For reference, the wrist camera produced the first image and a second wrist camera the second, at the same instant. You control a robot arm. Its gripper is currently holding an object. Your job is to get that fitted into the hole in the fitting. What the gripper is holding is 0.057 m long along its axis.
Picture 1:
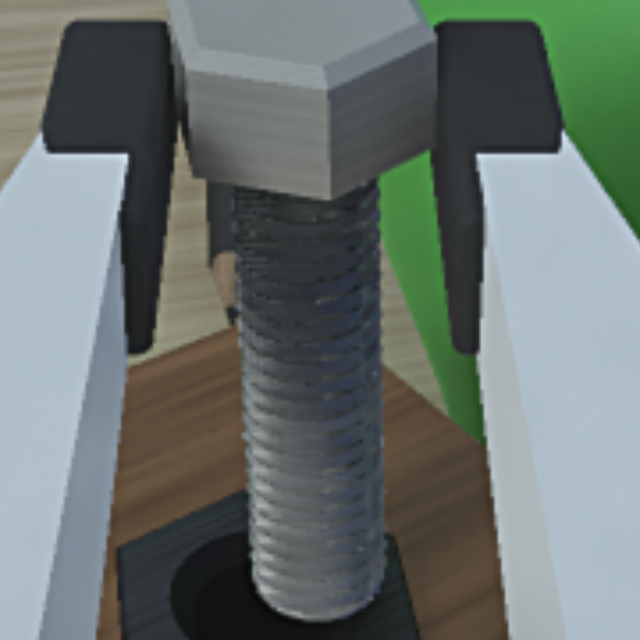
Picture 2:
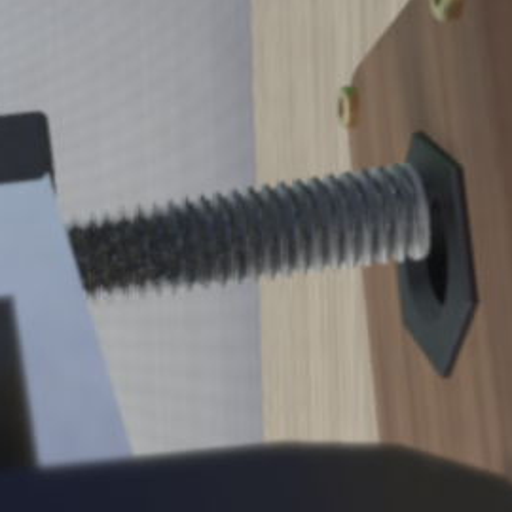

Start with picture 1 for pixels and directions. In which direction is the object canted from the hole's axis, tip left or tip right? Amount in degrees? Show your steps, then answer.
Tip at (319, 574)
50 mm back along its center line: (301, 84)
If it were straight, that would be at (368, 79)
The difference has a component of 66.1 px left
At about 13.04 px/mm, that's 66.1 / 13.04 = 5.1 mm
Its rear end leans asin(5.1 / 50) = 6° that way, so its tip points right
=> right, 6 degrees
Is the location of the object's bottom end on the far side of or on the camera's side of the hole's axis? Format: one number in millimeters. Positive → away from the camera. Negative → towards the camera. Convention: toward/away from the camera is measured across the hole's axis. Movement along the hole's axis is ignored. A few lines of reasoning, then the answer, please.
Picture 1: tip at (319, 574), hole at (266, 597)
Picture 2: tip at (416, 209), hole at (424, 252)
Let g be the gap along the axis, d the offset away from picture 1's camera, and s the offset to the right in picture 1
s ≈ 4.4 mm
In picture 1 it looks 2.3 mm out along the axis: 0.72 g + 0.69 d - 0.01 s = 2.3
In picture 2 it looks 0.6 mm out along the axis: 0.96 g + 0.24 d - 0.16 s = 0.6
Solving: g = 0.7 mm, d = 2.7 mm
=> 2.7
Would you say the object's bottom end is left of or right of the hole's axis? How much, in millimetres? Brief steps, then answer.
Tip at (319, 574), hole at (266, 597)
Gap along the axis ≈ 0.7 mm
Pushed straight in, it lands at (318, 580)
Its miss has a component of 49.9 px right
Scale that way ≈ 11.33 px/mm
Offset = 49.9 / 11.33 = 4.4 mm
=> right, 4.4 mm
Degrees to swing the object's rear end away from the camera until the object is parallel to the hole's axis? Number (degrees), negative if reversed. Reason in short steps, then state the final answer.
If it were straight, the object would be seen about 47° from end-on
It's seen about 46° from end-on
Its rear end leans 47 - 46 = 1° towards the camera, so its tip points away from the camera
=> 1
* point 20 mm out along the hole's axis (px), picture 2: (255, 261)
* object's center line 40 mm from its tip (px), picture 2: (82, 260)
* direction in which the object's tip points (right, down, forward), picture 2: [0.99, -0.15, -0.05]
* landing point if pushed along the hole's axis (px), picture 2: (422, 209)
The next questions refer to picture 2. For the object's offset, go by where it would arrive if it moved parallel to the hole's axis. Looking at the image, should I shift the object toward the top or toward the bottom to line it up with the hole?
Shift it toward the bottom of the image.
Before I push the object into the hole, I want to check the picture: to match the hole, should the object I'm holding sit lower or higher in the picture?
lower
